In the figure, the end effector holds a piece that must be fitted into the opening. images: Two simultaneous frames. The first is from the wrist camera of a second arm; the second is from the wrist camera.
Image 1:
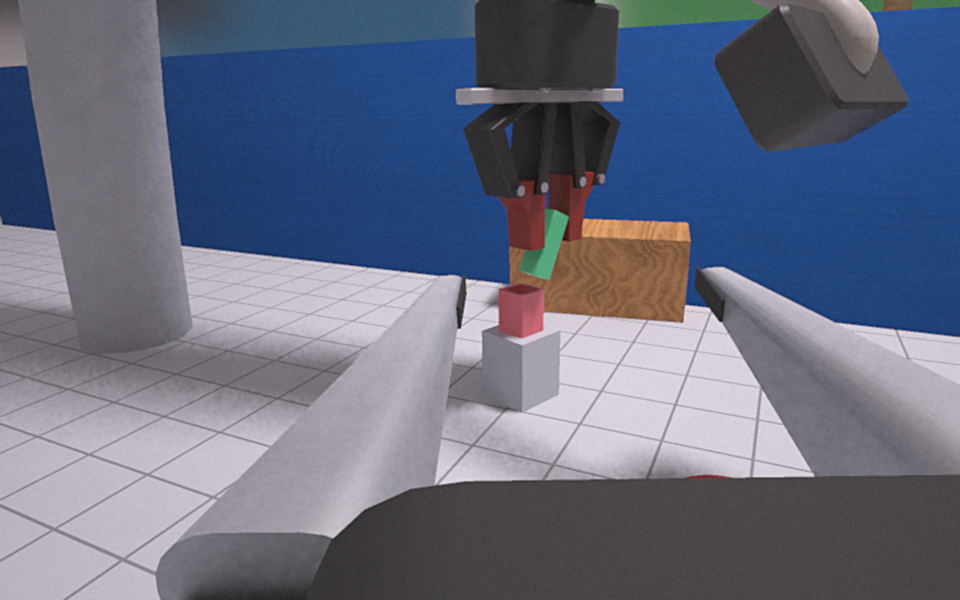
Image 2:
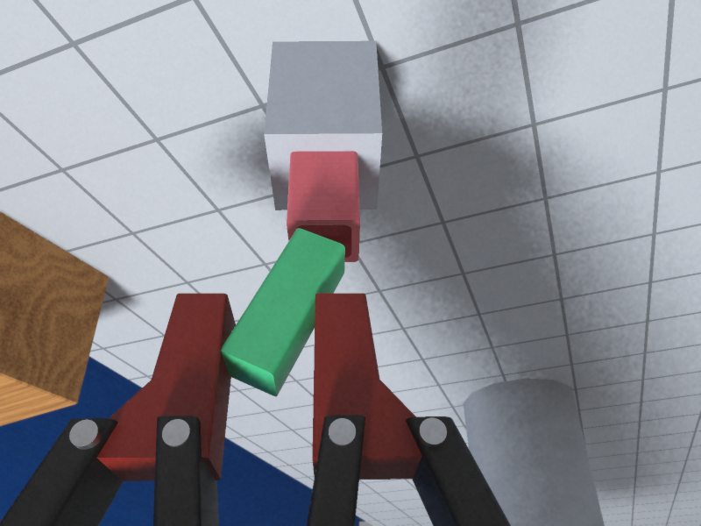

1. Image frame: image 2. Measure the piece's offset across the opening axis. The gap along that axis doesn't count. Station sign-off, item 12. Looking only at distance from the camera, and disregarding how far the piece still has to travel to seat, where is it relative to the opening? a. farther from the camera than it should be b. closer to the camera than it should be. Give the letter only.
b

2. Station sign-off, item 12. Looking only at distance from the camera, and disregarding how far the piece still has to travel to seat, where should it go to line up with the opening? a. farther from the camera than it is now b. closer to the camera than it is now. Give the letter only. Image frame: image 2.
a

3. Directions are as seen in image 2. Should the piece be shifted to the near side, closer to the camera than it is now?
No

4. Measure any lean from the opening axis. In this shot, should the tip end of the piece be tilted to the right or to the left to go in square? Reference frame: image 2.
It should be tilted to the left.

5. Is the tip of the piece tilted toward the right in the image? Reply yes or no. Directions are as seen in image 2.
yes

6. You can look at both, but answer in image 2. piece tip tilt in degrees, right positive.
25

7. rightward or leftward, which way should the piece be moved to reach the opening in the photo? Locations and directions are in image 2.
rightward

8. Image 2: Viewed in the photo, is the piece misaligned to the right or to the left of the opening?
Left

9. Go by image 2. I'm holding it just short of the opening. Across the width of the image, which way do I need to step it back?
To the right.
